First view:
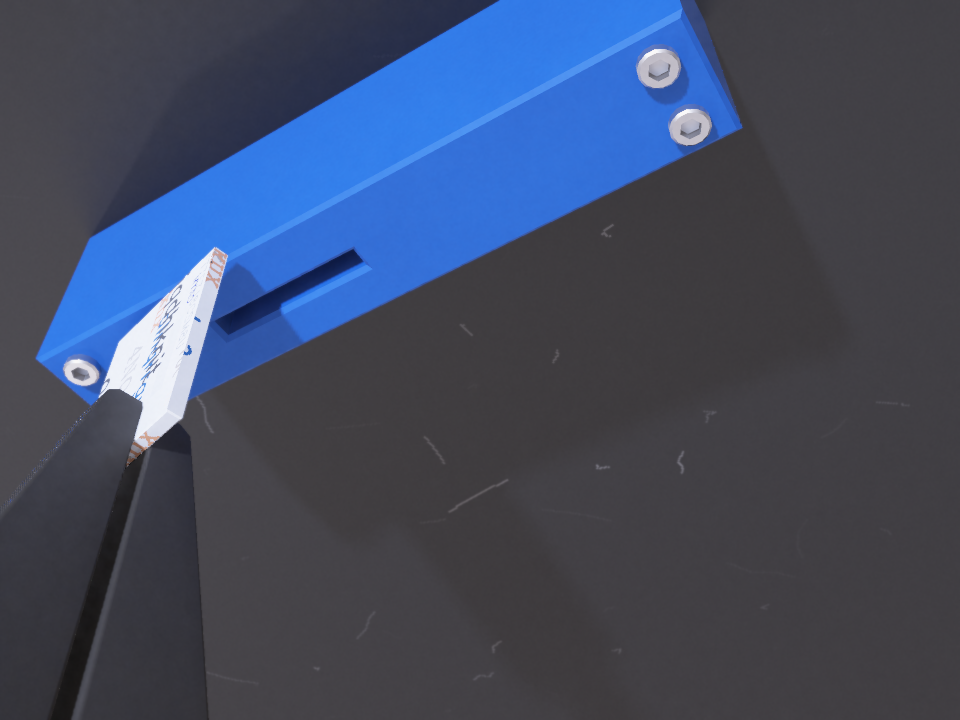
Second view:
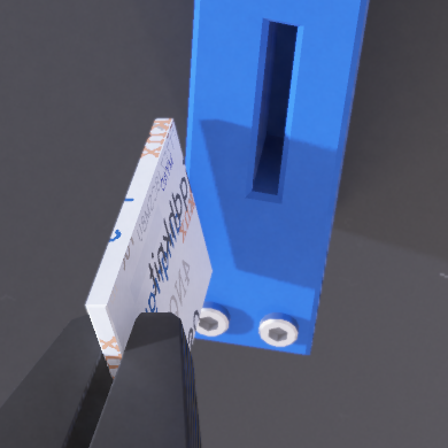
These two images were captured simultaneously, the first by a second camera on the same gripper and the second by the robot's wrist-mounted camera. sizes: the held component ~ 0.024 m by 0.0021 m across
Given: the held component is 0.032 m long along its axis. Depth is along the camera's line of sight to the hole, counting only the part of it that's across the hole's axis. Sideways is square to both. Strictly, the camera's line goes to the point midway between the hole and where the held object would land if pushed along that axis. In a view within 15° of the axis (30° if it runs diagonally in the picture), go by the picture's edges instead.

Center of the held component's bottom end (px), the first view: [172, 299]
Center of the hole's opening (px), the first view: [288, 296]
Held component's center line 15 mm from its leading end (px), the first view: [148, 370]
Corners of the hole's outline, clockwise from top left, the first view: [213, 323], [352, 251], [366, 267], [227, 338]
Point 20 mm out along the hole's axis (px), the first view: [268, 391]
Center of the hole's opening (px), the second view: [272, 116]
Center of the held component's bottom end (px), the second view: [185, 197]
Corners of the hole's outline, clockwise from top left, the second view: [268, 24], [297, 29], [276, 198], [250, 194]
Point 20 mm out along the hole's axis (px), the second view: [245, 224]
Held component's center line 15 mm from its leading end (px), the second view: [159, 279]
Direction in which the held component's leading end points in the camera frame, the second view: [0.00, -0.66, 0.75]
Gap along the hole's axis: 2.0 mm
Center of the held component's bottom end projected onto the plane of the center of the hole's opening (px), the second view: [188, 187]
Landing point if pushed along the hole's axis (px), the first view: [174, 290]
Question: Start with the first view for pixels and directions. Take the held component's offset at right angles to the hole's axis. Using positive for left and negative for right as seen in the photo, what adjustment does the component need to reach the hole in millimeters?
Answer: -15.5 mm
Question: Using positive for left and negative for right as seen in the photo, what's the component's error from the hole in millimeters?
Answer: +15.5 mm
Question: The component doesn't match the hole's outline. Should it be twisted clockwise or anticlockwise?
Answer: clockwise
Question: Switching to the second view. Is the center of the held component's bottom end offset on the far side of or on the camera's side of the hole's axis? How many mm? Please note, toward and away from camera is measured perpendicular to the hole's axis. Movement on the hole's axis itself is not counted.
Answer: 14.4 mm to the far side
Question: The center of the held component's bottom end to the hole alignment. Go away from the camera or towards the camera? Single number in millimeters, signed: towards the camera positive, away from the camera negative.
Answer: 14.4
